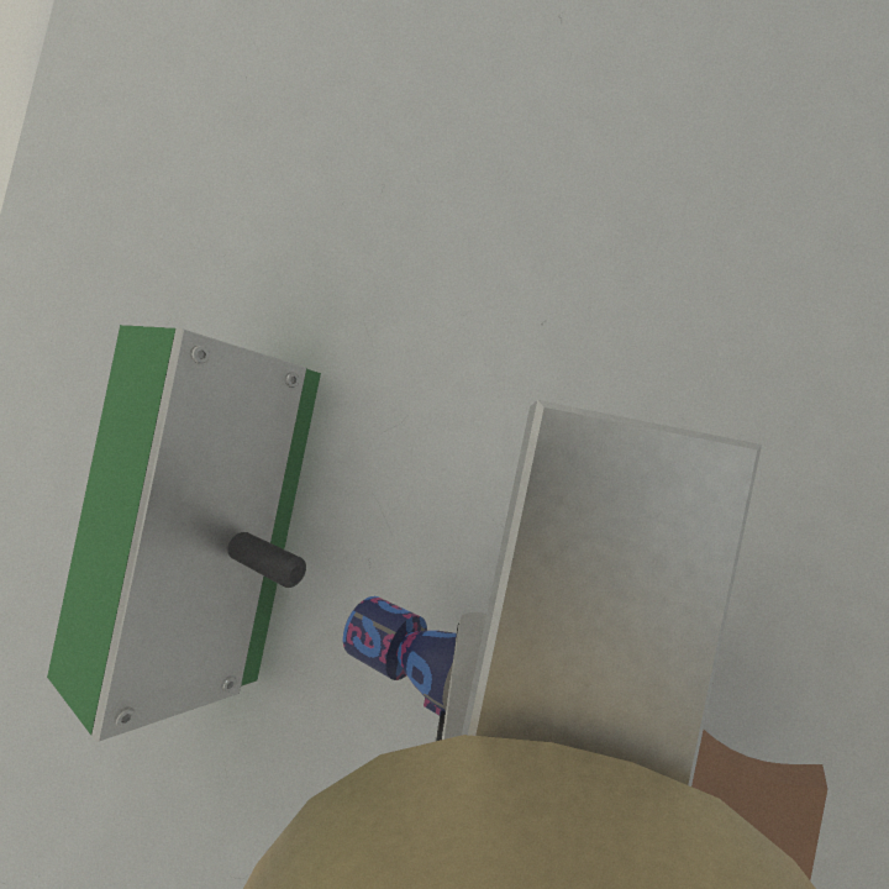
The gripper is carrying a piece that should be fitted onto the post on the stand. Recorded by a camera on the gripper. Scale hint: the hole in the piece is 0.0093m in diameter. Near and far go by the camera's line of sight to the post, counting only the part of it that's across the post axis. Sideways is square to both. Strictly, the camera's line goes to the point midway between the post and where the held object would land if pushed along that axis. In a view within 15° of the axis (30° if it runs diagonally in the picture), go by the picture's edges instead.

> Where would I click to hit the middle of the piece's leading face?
x=364, y=625
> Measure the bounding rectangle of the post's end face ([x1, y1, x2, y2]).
[289, 565, 305, 583]
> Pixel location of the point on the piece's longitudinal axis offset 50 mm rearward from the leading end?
x=553, y=723
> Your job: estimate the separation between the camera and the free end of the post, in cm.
14.7 cm
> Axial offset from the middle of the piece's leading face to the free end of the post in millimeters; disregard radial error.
28 mm
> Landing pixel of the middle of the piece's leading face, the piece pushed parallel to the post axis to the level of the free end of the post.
x=292, y=586
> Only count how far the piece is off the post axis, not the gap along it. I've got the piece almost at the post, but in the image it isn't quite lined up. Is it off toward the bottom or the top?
bottom
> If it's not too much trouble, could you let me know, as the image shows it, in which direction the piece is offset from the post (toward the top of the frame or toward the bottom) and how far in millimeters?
Toward the bottom of the frame, 3 mm
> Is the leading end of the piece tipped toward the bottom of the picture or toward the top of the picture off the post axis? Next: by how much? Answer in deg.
down, 1°
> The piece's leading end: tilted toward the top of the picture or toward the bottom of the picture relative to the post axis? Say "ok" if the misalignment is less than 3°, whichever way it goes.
ok
